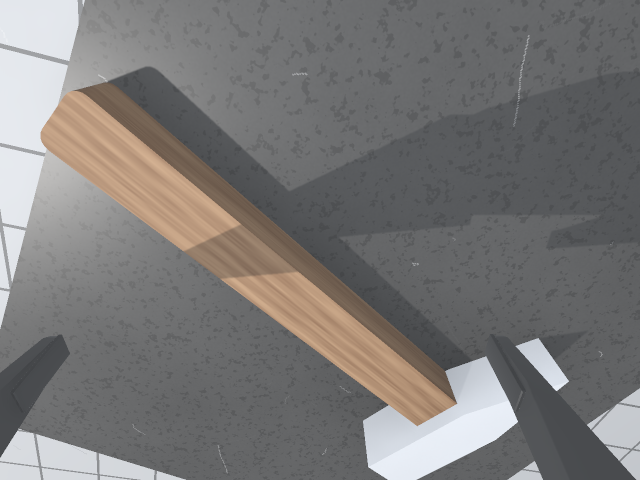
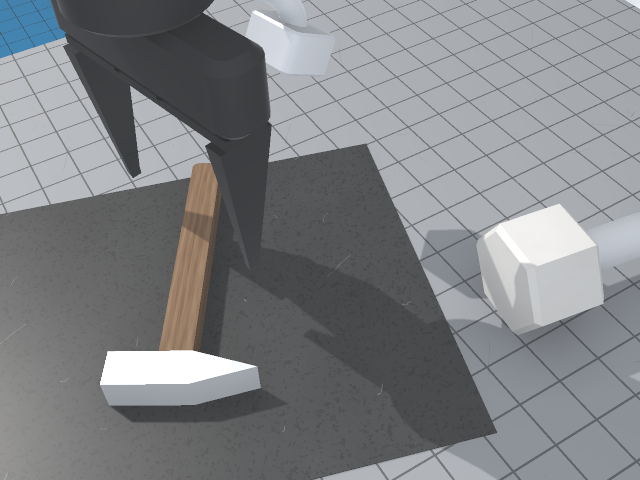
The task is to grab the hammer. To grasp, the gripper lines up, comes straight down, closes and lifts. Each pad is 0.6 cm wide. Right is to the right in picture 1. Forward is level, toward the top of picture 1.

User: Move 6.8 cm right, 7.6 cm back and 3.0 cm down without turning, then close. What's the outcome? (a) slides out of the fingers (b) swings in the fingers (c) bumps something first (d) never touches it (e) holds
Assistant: e

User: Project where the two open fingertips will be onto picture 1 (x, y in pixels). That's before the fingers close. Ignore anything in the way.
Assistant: [332, 428] and [583, 427]

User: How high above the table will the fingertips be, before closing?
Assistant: 0.8 cm

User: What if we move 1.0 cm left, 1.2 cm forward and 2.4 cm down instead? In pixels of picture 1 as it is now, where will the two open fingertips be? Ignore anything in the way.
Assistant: [65, 252] and [429, 252]

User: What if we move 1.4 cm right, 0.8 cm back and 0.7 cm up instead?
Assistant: [119, 387] and [547, 386]
